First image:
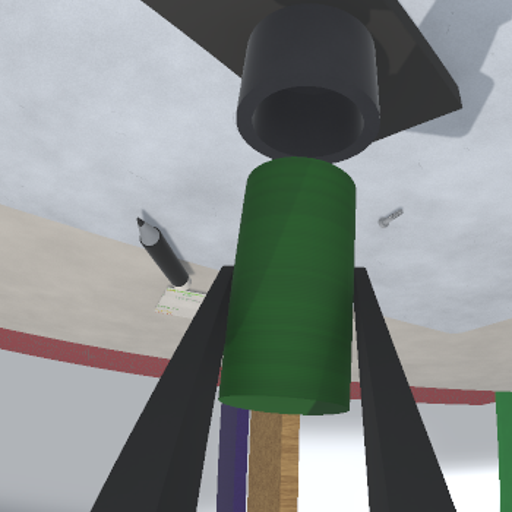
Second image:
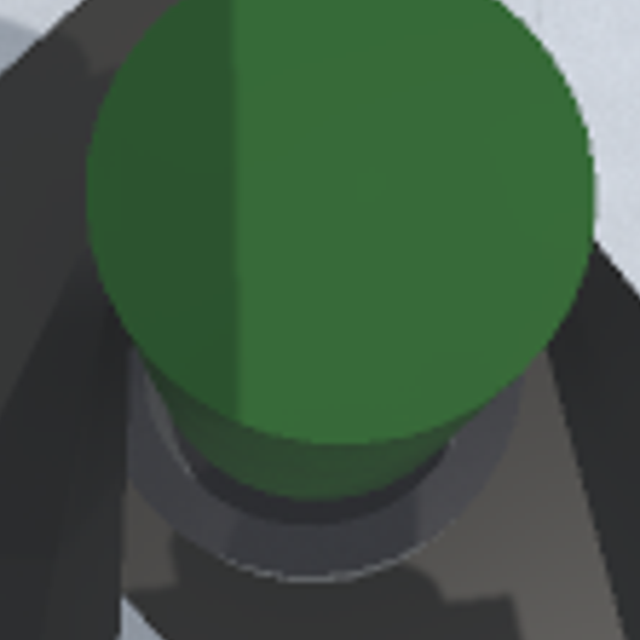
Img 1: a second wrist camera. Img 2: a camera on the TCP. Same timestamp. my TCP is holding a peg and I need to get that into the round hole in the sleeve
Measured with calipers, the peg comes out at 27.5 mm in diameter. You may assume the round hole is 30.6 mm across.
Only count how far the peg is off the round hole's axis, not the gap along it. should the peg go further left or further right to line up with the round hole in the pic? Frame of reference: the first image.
further right

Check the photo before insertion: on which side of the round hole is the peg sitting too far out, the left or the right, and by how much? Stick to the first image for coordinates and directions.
The left, 1 mm

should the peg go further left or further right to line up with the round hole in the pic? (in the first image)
further right

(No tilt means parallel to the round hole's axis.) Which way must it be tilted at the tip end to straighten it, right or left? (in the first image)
left
